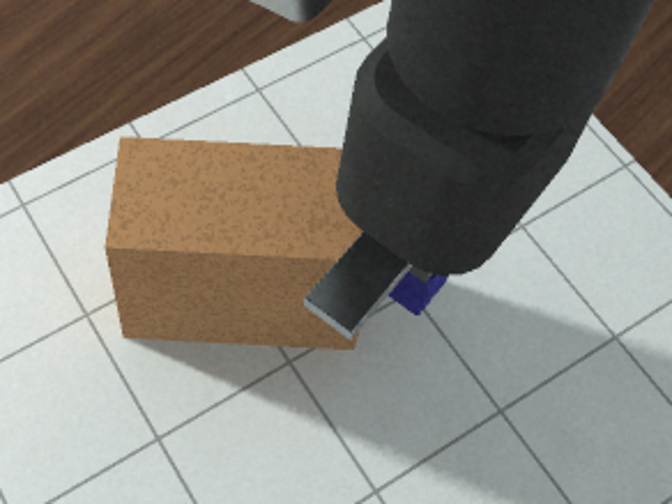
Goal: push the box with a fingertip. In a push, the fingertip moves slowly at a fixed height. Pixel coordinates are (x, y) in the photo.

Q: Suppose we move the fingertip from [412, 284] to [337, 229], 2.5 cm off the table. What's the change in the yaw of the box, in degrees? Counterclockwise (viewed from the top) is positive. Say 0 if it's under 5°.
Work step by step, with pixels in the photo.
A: In the photo, it goes mostly left.
The center of mass is at [243, 249]. Projected to the push's height, it's at [242, 265].
The push's line passes above the center of mass.
Pushing left, above the center of mass, turns it counterclockwise.
Answer: 16
